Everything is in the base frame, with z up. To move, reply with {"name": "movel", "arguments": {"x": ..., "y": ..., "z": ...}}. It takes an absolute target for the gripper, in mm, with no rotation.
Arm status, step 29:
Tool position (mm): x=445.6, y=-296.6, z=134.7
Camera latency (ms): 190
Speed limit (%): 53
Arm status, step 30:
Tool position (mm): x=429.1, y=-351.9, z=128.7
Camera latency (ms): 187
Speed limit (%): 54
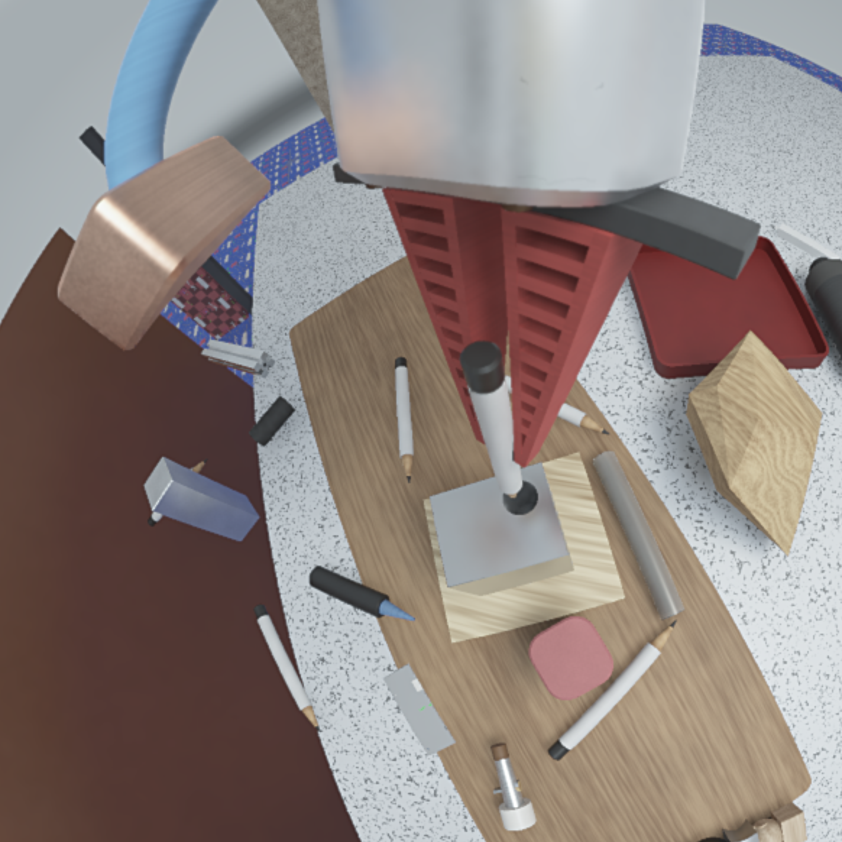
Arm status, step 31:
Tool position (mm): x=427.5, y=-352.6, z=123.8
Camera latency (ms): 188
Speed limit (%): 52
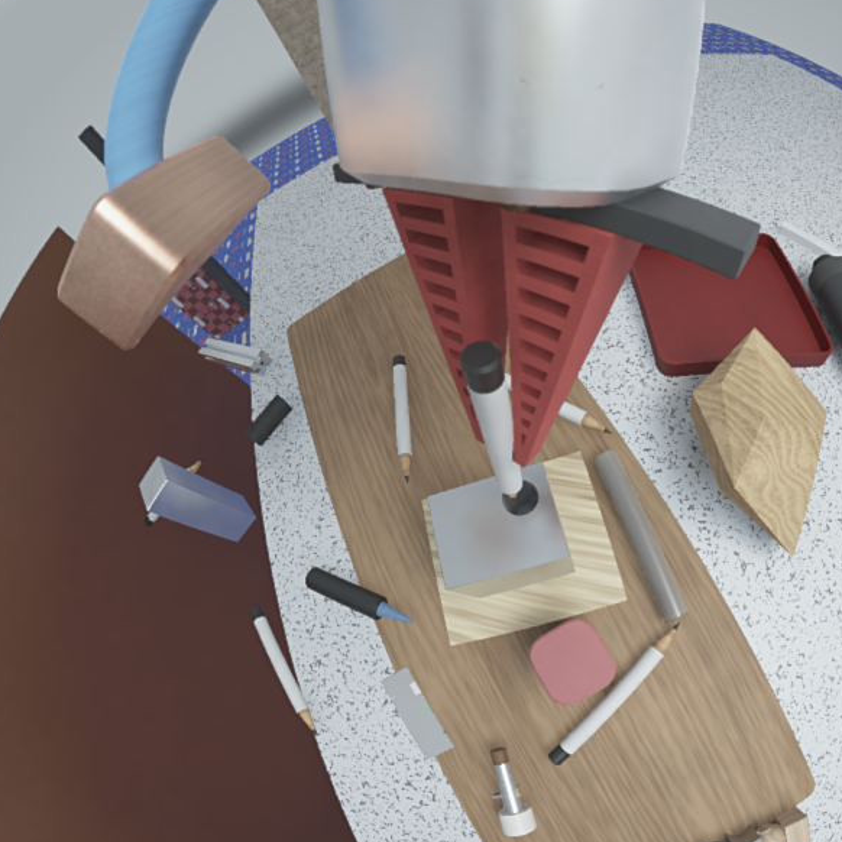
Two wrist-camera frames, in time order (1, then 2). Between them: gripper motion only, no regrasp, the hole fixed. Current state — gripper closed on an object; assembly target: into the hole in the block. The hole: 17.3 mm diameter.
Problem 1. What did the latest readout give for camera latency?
188 ms
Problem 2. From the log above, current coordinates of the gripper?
x=427.5, y=-352.6, z=123.8
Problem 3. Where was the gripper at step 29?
x=445.6, y=-296.6, z=134.7
